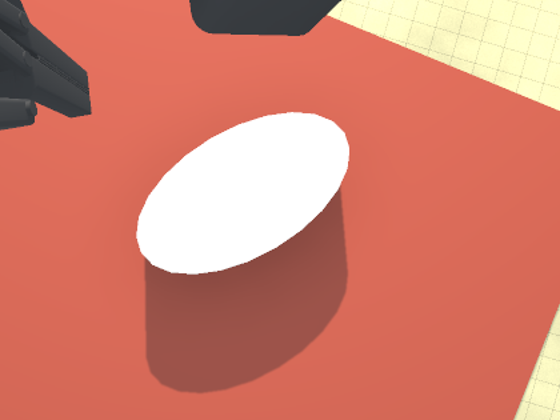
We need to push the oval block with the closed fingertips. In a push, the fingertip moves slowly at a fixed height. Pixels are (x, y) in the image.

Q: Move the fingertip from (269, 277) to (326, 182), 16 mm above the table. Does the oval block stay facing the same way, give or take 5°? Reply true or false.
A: false
